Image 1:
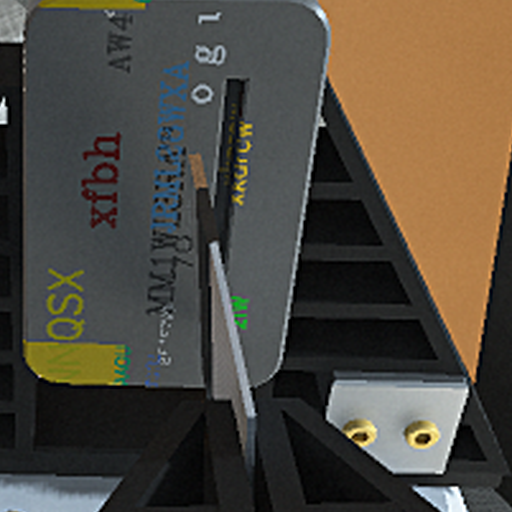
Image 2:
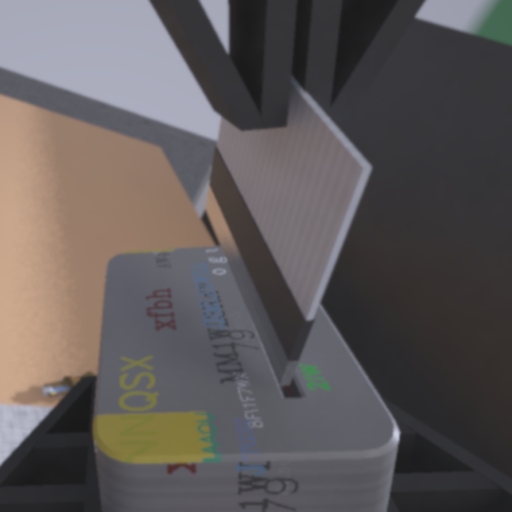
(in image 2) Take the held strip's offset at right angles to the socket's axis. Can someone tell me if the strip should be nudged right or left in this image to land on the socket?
It should be nudged right.
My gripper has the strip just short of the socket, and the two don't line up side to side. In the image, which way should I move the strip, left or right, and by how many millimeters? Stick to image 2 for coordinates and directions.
Right, 2.5 mm
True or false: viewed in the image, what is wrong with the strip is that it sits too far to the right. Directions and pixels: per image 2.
False
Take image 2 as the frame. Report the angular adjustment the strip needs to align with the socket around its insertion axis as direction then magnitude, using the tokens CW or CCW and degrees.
CW 8
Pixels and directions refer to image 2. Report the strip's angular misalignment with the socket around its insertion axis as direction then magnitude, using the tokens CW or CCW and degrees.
CCW 8
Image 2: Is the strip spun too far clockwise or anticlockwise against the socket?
anticlockwise
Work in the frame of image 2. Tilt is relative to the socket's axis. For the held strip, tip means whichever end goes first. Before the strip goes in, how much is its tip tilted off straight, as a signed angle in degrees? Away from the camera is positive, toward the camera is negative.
+16°
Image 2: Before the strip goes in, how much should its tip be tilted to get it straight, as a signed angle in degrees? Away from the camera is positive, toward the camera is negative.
-16°
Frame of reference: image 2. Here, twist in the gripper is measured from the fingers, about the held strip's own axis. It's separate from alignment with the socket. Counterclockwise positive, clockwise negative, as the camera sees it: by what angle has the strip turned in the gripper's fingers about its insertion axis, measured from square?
3°
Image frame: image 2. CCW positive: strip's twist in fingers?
+3°
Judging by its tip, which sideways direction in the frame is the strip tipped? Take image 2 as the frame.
Left
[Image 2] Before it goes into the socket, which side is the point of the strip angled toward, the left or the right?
It's angled toward the left.
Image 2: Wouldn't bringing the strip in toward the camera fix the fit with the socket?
No
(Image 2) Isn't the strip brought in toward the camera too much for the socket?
Yes
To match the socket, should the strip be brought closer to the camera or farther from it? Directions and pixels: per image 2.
Farther
